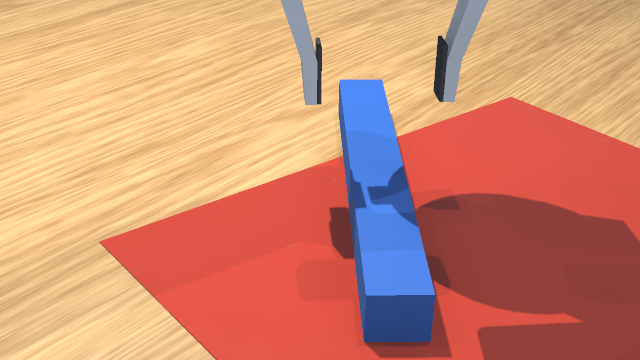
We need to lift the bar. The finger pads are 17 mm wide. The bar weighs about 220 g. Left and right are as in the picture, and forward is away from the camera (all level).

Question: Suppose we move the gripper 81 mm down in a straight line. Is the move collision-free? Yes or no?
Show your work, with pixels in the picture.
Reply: Path of the gripper's tip: (378, 97) to (372, 216)
Height above the table: 70 mm to -11 mm
After 71 mm, a finger hits the table at (314, 196).
Answer: No
